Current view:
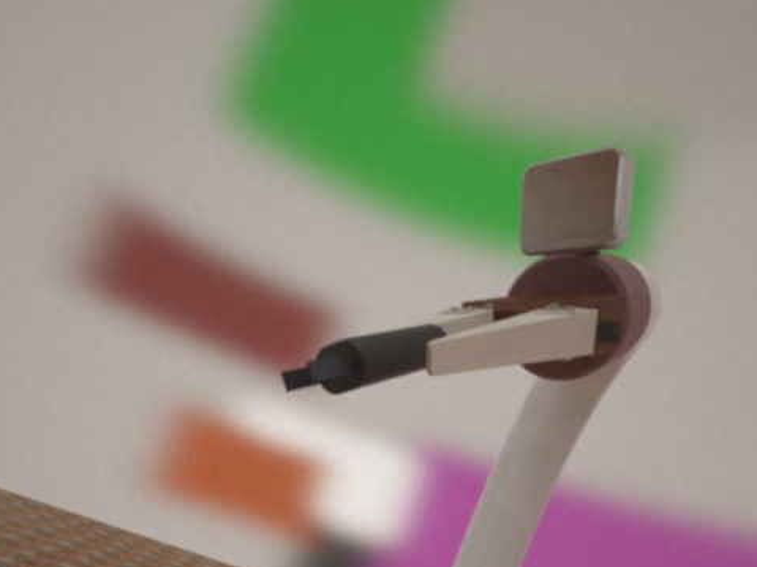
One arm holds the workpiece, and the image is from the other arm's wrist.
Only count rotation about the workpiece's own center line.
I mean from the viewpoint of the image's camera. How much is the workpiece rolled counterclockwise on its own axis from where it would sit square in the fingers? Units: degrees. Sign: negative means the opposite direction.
18
